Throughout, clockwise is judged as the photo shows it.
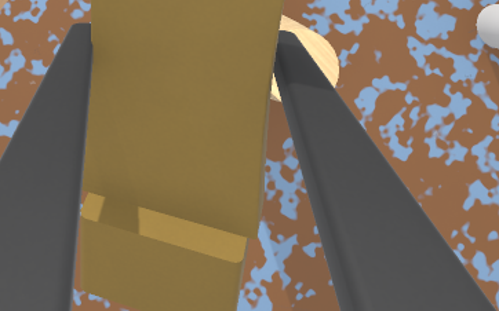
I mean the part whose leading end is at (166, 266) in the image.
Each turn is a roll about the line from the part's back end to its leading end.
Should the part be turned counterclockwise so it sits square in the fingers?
Yes
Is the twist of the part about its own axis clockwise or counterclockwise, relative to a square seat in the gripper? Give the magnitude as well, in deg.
Clockwise, 16°
